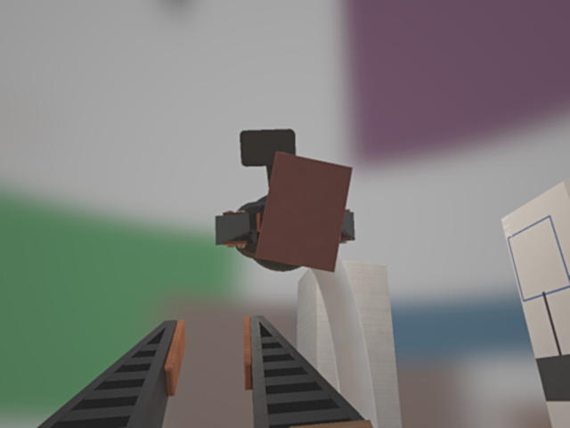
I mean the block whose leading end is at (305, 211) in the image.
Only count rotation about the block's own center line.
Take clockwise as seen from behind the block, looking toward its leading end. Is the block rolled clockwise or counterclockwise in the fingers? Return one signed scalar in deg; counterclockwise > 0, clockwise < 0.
13

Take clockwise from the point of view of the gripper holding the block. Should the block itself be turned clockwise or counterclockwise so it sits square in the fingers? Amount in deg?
Clockwise, 13°

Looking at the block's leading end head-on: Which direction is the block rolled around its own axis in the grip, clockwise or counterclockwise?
Clockwise

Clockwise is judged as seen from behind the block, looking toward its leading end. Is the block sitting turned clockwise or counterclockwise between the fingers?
Counterclockwise
